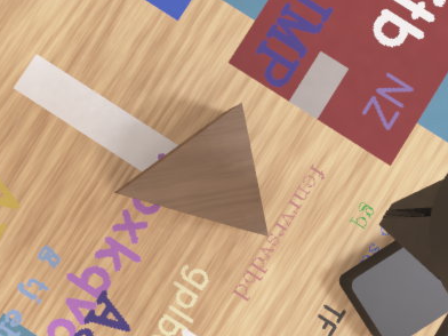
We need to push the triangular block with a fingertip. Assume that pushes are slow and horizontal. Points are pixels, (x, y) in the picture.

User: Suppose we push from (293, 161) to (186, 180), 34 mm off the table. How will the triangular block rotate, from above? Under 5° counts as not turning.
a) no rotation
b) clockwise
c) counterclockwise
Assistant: a
